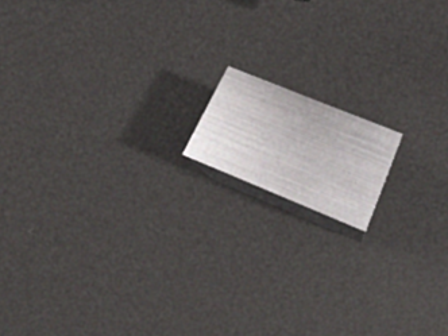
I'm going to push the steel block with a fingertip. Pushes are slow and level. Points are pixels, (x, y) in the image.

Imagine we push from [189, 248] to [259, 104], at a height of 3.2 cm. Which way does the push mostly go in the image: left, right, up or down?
up

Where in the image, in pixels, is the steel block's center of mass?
[298, 159]

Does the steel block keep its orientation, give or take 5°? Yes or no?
No
